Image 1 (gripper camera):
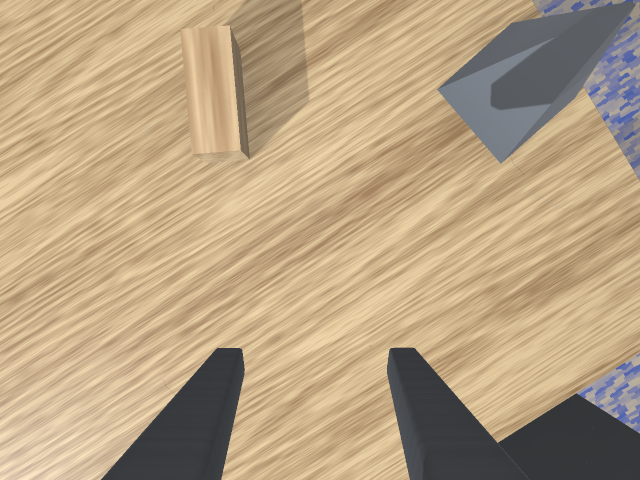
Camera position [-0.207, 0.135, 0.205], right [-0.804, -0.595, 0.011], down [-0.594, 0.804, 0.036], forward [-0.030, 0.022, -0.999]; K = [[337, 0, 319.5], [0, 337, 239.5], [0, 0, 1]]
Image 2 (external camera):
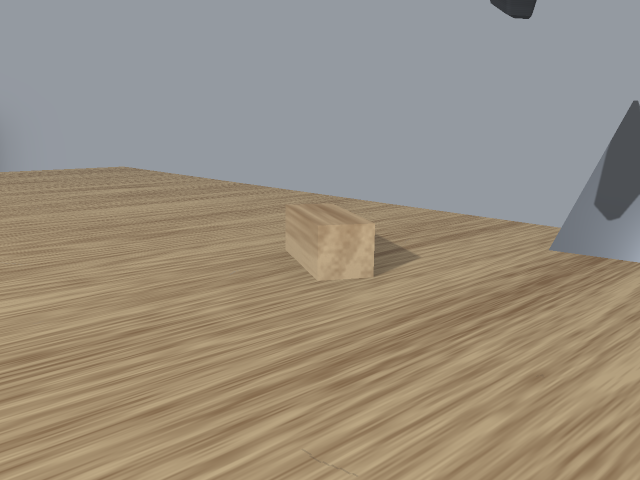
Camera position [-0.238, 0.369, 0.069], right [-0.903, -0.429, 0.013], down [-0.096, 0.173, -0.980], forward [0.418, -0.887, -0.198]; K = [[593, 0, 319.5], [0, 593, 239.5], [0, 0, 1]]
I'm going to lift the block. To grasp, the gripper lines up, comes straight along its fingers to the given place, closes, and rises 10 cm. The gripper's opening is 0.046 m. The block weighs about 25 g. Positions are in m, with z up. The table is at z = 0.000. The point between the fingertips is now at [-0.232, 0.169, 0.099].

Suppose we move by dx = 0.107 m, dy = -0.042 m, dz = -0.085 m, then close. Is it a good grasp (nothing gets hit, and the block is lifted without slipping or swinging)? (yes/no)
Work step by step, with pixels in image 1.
Open fingertips: [166, 128] and [248, 129]
Their height above the table: 0.014 m
Way in: clear.
The fingers overlap it by 0.015 m from their tips.
Width at the pads: 0.026 m
Once gripped, the pads press on it head-on.
Weight: about 25 g
Center of mass: [217, 99]
The pads can hold that.
Answer: yes

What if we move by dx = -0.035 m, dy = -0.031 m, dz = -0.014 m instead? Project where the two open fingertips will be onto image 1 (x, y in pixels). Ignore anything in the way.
[382, 332] and [509, 331]

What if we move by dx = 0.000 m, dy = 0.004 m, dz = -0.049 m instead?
[261, 325] and [360, 325]

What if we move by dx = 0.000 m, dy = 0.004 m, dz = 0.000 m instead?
[235, 370] and [380, 369]

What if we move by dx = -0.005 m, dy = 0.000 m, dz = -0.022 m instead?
[266, 344] and [386, 344]
